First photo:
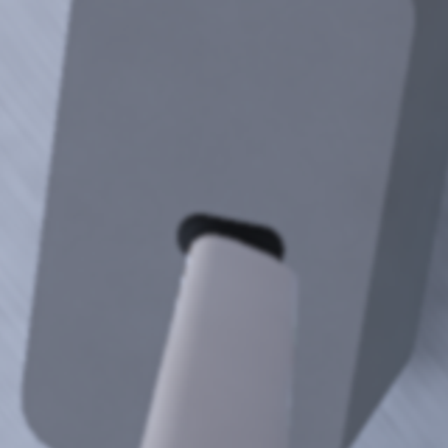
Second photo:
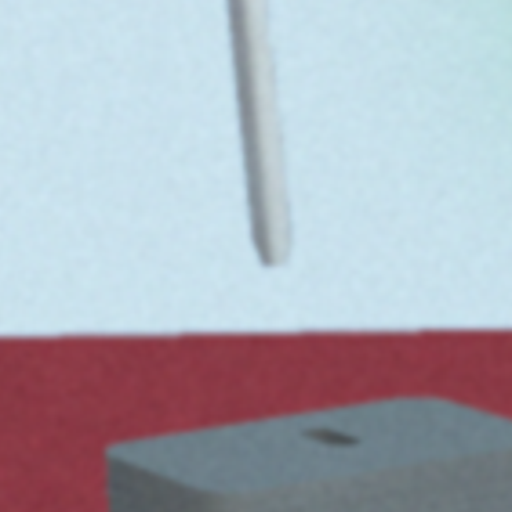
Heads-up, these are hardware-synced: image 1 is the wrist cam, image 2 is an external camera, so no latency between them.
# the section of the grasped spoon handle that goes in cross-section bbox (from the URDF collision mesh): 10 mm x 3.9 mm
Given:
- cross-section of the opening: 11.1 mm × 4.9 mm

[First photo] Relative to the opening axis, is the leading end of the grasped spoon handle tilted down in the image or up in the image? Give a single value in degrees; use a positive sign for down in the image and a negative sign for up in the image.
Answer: -4
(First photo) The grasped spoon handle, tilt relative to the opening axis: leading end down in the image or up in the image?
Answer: Up
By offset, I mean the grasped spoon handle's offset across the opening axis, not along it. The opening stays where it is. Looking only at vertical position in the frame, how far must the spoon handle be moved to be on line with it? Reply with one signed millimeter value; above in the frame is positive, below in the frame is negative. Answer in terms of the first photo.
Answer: -3 mm
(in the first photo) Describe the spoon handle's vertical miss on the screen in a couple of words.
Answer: Too far up
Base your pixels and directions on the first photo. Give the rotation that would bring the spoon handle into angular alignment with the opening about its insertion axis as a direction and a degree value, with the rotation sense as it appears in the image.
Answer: anticlockwise 14 deg
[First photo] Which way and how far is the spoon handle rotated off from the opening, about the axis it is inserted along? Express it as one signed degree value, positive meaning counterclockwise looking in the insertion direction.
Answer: -14°
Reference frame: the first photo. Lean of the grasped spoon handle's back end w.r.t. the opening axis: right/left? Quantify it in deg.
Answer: Right, 10 deg
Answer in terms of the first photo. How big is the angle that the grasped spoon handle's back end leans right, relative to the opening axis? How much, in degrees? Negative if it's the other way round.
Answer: 10
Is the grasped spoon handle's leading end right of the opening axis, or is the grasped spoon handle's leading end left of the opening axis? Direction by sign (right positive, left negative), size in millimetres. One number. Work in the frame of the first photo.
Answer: 7
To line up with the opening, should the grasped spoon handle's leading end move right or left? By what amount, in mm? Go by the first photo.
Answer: Left, 7 mm
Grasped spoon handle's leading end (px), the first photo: (245,260)
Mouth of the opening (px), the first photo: (230,243)
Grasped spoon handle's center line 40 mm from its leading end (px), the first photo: (224,396)
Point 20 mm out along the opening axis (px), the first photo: (182,280)
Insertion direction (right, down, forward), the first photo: [0.21, -0.29, 0.93]
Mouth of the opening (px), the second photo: (330,437)
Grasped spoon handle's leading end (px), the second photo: (275,266)
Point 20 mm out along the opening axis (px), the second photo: (323,294)
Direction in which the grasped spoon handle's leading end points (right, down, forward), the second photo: [0.09, 0.99, -0.09]
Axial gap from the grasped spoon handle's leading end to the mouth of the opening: 23 mm
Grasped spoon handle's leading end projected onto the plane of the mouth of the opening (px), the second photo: (283,432)
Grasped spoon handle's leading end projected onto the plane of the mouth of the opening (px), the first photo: (296,218)
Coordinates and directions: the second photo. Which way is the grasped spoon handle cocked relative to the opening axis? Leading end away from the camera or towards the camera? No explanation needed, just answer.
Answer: Towards
